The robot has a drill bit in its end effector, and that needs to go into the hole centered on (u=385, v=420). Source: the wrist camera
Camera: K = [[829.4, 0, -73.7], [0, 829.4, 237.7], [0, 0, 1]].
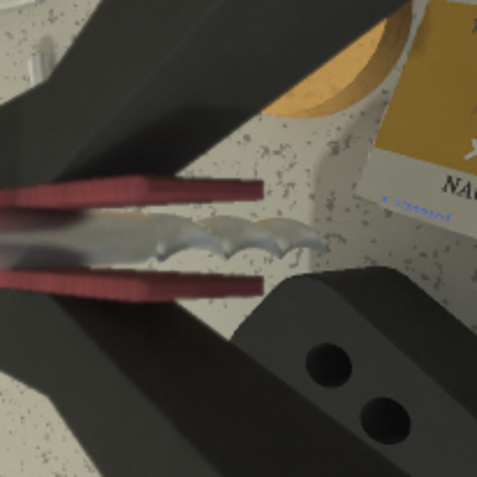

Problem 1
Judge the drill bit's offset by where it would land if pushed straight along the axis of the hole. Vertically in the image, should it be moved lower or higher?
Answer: Lower
